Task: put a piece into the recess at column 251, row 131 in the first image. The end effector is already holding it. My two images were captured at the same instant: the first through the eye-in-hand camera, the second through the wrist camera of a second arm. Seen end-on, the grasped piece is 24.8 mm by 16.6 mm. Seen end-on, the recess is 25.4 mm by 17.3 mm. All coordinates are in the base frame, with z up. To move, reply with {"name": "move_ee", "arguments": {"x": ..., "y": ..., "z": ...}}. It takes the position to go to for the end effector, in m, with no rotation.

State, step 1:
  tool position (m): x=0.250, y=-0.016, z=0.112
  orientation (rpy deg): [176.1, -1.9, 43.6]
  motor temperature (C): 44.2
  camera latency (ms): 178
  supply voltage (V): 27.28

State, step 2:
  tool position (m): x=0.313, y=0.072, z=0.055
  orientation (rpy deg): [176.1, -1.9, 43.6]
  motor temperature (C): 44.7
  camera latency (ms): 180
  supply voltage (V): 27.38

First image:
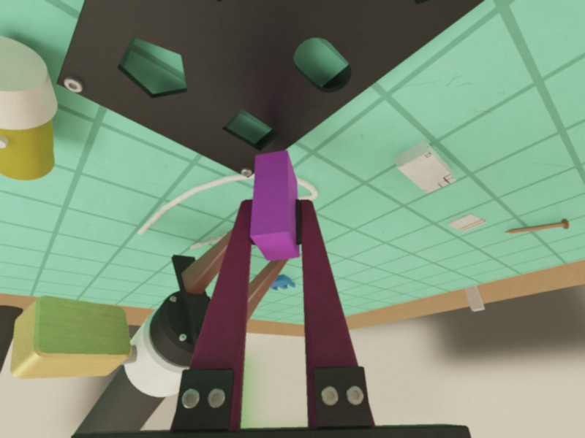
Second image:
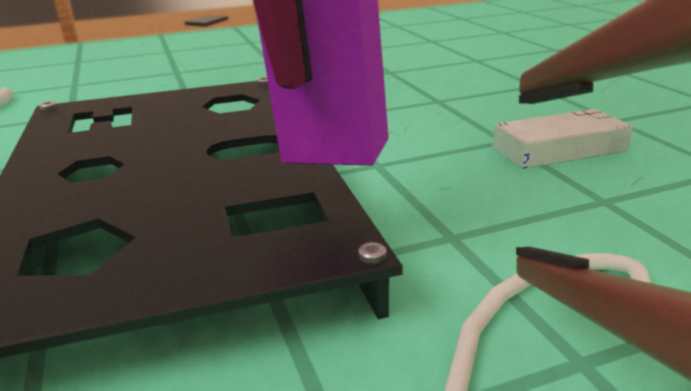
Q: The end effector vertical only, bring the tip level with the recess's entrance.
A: {"name": "move_ee", "arguments": {"x": 0.313, "y": 0.072, "z": 0.040}}

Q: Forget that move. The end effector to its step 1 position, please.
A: {"name": "move_ee", "arguments": {"x": 0.250, "y": -0.016, "z": 0.112}}
